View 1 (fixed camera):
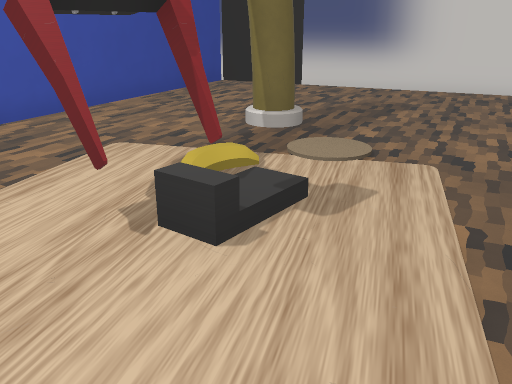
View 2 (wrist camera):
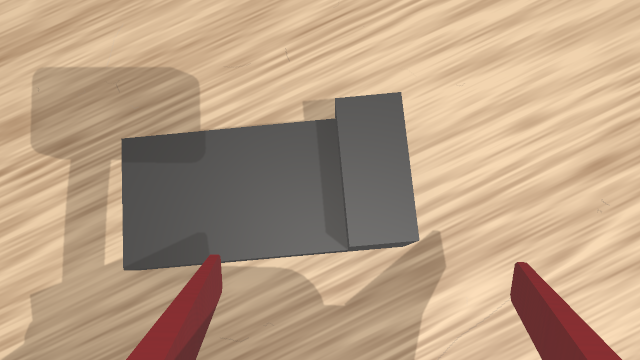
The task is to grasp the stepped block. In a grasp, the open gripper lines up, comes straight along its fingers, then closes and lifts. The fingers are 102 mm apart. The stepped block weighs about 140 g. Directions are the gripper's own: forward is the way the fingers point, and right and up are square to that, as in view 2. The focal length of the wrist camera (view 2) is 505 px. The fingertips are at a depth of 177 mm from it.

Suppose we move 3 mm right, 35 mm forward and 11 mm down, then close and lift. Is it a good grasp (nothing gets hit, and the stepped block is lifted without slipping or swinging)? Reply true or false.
false

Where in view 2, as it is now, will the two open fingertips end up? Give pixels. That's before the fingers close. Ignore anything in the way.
(248, 254) and (490, 260)

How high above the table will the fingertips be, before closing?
15 mm

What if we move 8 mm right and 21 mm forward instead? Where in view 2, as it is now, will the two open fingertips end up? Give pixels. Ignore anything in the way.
(252, 245) and (515, 251)
